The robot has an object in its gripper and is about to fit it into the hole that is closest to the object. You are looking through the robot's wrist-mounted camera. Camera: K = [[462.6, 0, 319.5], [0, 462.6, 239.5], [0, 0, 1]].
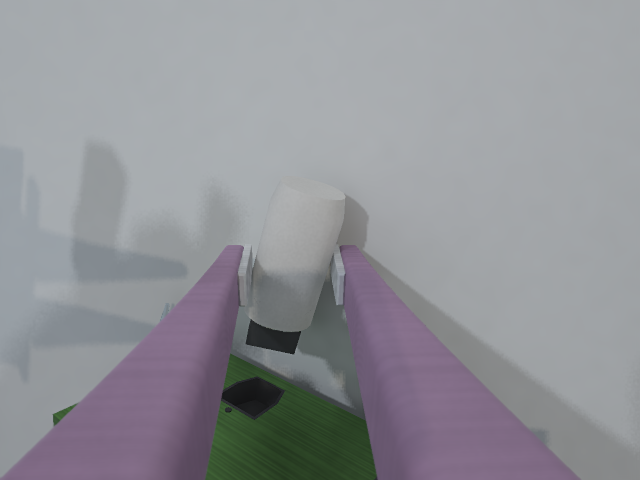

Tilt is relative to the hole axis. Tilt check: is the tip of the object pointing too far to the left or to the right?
left
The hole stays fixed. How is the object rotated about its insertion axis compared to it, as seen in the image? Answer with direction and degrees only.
counterclockwise 38.4 degrees
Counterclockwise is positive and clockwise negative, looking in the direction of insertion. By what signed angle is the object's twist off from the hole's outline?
+38.4°
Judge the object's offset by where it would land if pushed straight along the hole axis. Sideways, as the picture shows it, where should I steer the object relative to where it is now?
Further left
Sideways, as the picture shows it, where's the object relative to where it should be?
Too far right
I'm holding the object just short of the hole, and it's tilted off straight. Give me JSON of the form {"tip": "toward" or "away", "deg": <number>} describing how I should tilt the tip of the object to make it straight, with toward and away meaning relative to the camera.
{"tip": "toward", "deg": 6.5}
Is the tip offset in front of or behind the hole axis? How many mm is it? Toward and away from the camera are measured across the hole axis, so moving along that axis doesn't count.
Behind, 2 mm
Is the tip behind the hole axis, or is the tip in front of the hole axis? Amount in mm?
Behind, 2 mm
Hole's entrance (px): (252, 394)
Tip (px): (271, 335)
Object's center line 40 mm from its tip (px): (305, 215)
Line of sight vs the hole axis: 55.9 deg
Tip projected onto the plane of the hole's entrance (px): (267, 390)
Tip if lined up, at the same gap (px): (256, 339)
